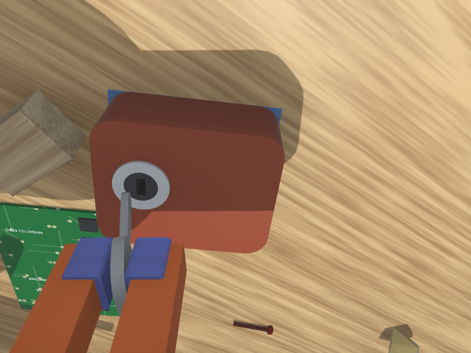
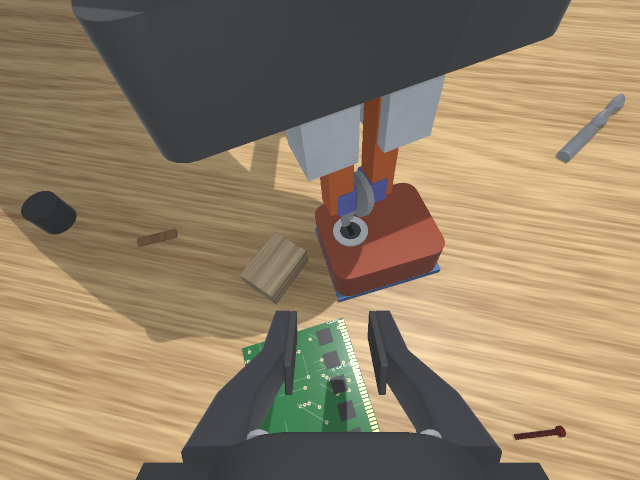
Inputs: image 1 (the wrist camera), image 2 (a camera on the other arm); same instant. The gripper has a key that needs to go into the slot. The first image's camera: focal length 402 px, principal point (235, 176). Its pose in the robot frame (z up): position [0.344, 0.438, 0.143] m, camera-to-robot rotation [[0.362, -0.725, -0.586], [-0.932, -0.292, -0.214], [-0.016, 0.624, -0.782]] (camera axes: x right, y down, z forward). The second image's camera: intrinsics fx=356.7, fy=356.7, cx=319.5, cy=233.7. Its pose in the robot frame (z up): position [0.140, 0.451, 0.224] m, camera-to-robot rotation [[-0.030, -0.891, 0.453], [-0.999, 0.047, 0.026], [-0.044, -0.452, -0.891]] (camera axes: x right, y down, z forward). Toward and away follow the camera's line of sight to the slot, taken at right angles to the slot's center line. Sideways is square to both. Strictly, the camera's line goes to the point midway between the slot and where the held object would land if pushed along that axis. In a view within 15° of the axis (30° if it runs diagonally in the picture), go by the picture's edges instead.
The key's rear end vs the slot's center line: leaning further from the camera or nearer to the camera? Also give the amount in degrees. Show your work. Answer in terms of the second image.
Leading end at (344, 224)
30 mm back along its center line: (357, 198)
If it were straight, that would be at (343, 193)
The difference has a component of 3.9 px nearer to the camera
At about 1.51 px/mm, that's 3.9 / 1.51 = 2.6 mm
Its rear end leans asin(2.6 / 30) = 5° that way, so its leading end points further from the camera
So: nearer, 5°

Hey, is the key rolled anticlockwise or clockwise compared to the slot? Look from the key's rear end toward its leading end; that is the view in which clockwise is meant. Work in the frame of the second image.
anticlockwise
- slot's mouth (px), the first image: (140, 187)
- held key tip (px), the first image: (126, 194)
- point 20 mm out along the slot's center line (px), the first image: (128, 221)
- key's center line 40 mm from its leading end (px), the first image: (124, 293)
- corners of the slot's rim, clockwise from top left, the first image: (136, 178), (145, 179), (145, 195), (136, 194)
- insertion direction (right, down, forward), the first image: [0.01, -0.55, 0.83]
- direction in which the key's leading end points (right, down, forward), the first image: [-0.17, -0.68, 0.71]
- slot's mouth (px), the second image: (350, 230)
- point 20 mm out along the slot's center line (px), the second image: (350, 211)
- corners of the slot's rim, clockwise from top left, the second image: (345, 226), (351, 224), (355, 234), (349, 236)
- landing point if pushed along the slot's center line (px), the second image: (344, 230)
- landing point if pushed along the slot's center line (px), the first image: (130, 183)

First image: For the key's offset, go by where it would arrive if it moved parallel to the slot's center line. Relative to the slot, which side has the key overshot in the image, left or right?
Left

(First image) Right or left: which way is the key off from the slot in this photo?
It's off to the left.

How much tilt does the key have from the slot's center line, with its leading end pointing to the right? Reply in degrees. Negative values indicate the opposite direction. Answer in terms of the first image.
-14

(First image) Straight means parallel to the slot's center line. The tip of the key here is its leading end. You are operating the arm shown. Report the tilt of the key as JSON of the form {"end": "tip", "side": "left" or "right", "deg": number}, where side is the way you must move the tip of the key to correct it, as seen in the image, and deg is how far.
{"end": "tip", "side": "right", "deg": 14}
